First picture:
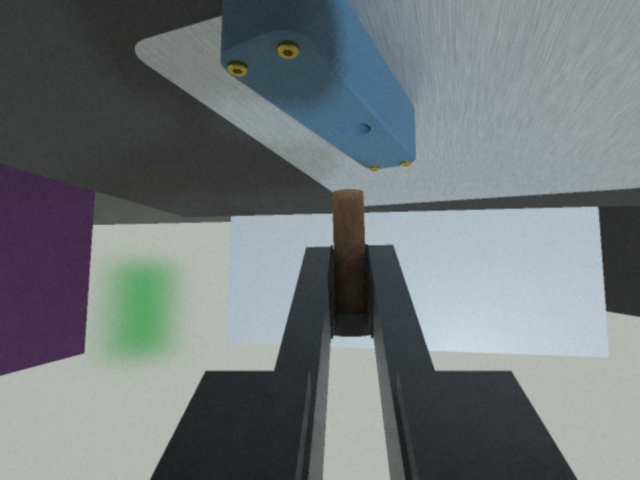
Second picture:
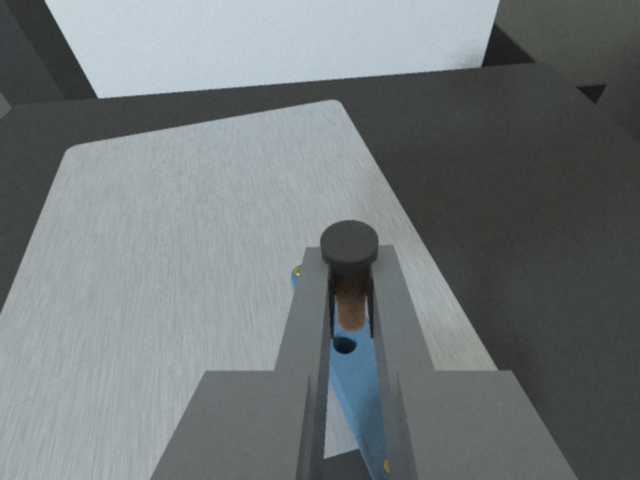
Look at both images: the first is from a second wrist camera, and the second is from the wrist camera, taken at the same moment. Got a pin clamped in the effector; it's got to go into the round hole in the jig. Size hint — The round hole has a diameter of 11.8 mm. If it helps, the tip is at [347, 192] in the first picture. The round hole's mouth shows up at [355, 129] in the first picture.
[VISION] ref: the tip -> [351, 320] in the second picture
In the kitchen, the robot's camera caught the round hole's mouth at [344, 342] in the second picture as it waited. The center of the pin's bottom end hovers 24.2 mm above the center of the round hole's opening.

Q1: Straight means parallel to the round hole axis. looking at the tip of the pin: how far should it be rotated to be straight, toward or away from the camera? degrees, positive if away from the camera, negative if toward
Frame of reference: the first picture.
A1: +2°
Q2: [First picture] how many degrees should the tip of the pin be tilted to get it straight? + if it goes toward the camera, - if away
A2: -2°
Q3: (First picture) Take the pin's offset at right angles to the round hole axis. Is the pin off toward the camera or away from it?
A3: toward
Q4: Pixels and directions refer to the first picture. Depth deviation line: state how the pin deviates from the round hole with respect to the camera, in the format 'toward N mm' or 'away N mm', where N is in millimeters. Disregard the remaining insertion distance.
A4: toward 1.4 mm
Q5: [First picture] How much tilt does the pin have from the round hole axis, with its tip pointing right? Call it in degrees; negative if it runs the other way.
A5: -1
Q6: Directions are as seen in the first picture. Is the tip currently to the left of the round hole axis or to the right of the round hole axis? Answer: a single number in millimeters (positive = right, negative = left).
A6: -2.9
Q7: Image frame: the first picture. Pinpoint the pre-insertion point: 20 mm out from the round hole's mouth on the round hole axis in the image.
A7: [355, 181]
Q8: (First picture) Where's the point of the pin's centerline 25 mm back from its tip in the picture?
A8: [349, 261]
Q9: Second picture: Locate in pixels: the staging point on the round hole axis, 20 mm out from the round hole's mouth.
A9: [344, 322]
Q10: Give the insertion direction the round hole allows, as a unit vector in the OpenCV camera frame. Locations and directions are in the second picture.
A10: [0.06, 0.66, 0.75]
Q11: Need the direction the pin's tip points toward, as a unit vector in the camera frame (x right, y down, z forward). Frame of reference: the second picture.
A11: [0.08, 0.68, 0.73]
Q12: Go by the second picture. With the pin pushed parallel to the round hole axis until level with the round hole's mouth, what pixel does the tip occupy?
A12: [351, 345]
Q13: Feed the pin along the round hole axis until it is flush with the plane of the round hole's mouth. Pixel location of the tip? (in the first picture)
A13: [347, 128]
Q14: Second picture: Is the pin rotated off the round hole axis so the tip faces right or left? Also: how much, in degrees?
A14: Right, 1 deg
